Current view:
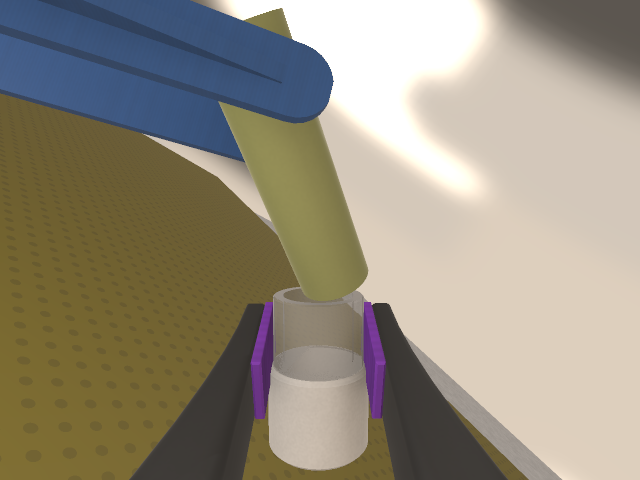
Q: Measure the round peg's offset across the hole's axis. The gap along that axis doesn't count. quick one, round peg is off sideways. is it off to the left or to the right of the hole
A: to the right
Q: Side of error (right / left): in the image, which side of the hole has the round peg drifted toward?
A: Right
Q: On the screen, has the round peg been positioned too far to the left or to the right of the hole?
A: It has been positioned too far to the right.
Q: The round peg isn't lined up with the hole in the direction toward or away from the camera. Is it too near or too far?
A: Too near
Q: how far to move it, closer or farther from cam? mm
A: farther, 12.1 mm
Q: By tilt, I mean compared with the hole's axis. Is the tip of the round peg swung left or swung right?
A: It's swung right.
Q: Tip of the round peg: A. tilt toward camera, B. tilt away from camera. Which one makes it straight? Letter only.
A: A
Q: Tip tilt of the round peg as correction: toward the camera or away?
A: As correction, the tip should be tilted 25.0° toward the camera.
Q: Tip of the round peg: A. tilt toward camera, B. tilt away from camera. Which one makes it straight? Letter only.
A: A
